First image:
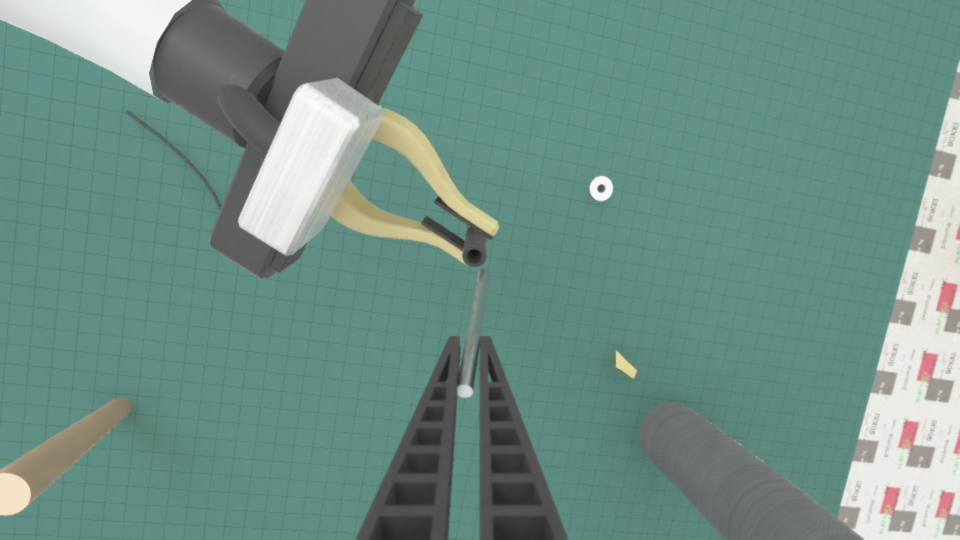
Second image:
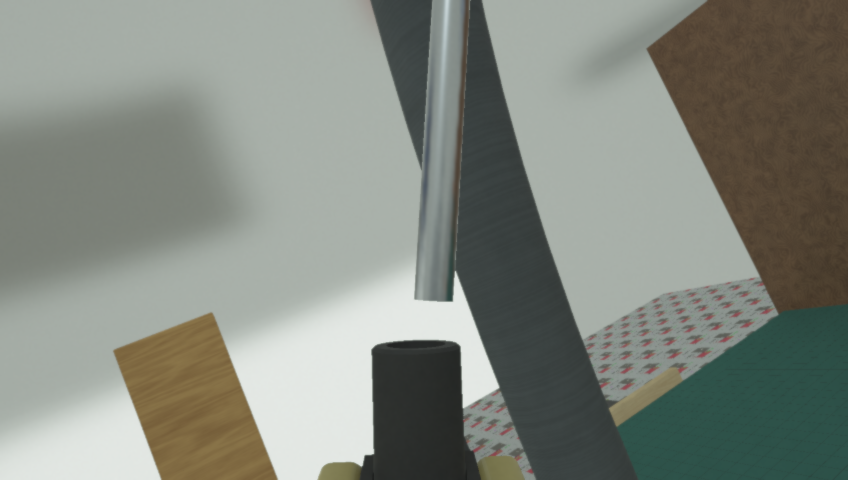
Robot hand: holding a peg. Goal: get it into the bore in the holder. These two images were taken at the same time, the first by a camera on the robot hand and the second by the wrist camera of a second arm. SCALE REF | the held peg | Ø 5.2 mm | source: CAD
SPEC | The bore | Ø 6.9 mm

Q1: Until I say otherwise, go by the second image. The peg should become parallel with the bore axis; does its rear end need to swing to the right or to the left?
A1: Left
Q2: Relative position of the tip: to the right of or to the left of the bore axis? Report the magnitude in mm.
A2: Right, 2 mm
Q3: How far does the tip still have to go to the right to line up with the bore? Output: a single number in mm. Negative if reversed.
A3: -2
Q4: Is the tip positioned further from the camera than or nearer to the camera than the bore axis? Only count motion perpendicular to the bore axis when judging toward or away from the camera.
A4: Further
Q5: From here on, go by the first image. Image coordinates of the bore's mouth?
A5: (474, 256)
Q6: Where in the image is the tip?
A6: (484, 273)
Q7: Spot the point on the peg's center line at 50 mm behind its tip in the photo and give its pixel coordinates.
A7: (471, 348)
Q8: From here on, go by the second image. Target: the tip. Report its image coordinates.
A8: (433, 300)
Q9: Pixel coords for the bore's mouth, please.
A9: (416, 344)
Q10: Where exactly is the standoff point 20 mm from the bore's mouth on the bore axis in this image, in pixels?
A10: (411, 175)
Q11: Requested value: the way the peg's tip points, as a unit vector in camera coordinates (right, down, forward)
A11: [-0.06, 1.00, -0.08]
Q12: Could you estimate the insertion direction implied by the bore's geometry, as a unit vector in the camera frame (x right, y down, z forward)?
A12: [0.03, 1.00, -0.08]
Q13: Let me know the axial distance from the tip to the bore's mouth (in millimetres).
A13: 5 mm
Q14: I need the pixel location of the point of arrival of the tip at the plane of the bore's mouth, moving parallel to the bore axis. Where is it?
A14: (434, 337)
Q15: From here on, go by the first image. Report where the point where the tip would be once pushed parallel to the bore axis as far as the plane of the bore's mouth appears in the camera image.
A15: (484, 269)
